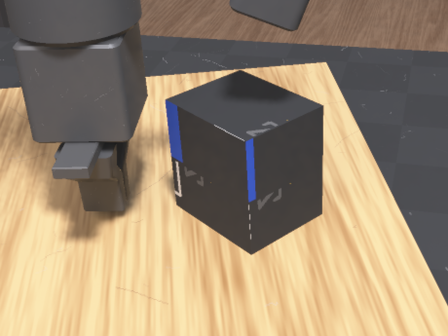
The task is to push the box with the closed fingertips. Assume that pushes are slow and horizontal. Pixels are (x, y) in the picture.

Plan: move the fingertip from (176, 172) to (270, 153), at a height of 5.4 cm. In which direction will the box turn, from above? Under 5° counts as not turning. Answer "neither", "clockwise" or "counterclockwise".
counterclockwise
